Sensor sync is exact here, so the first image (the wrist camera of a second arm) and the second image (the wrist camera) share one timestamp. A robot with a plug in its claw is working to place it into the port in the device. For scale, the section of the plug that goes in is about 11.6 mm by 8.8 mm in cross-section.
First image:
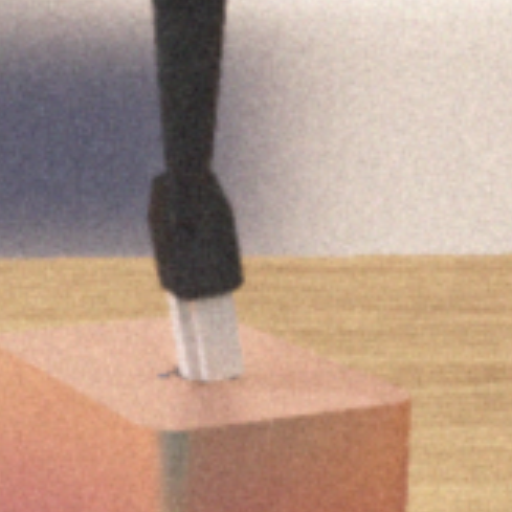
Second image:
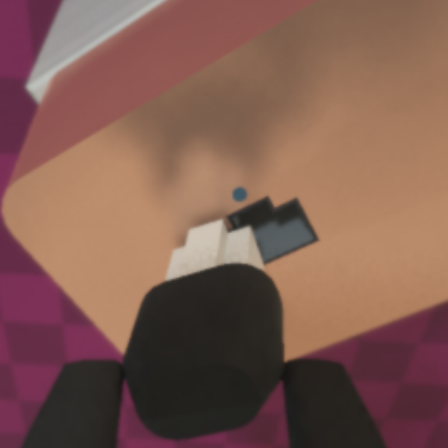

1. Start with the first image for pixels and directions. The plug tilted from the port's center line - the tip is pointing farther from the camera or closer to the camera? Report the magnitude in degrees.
5 deg farther
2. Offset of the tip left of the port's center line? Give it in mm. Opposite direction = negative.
-1.5
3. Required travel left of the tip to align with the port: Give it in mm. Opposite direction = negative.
1.5
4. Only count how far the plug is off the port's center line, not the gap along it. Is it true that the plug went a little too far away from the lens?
No
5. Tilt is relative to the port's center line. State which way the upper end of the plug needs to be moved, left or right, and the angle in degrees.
Right, 10 degrees
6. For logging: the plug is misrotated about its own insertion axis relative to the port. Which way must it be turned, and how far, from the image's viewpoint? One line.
counterclockwise 9 degrees
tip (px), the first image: [215, 370]
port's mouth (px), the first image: [207, 372]
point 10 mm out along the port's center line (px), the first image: [207, 315]
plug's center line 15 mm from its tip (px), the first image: [201, 285]
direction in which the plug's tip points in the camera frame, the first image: [0.16, 0.92, 0.35]
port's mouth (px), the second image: [266, 238]
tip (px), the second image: [219, 257]
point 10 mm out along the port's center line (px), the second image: [271, 282]
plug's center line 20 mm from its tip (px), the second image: [207, 333]
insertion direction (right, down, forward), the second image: [0.02, -0.73, 0.68]
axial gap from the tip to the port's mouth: 2.0 mm
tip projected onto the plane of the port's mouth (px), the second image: [218, 249]
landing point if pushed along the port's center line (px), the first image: [215, 381]
